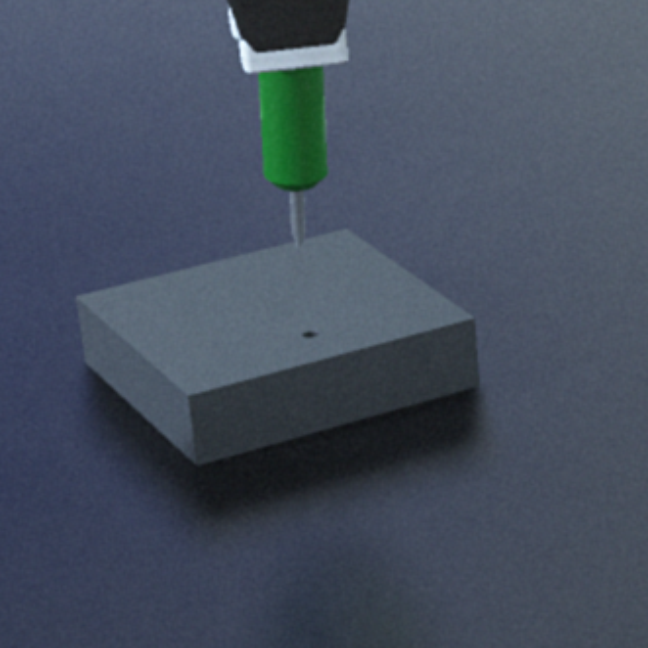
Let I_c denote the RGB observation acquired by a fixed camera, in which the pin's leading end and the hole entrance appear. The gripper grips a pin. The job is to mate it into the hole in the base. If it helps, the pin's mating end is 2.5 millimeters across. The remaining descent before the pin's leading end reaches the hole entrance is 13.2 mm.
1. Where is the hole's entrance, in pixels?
(310, 334)
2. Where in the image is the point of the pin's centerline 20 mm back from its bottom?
(294, 144)
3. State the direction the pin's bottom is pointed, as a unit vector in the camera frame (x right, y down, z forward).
[-0.01, 0.89, 0.46]
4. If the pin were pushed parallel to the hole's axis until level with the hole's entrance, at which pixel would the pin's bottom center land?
(306, 318)
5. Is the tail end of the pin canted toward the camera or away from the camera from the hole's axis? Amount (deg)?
1° toward
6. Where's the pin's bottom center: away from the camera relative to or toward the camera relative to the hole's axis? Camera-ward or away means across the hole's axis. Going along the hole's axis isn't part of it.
Away
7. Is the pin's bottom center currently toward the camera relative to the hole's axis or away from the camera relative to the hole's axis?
Away
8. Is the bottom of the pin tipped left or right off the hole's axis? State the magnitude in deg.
3° left
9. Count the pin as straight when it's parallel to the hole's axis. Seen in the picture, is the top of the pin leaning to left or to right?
right
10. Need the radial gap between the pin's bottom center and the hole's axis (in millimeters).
7.2
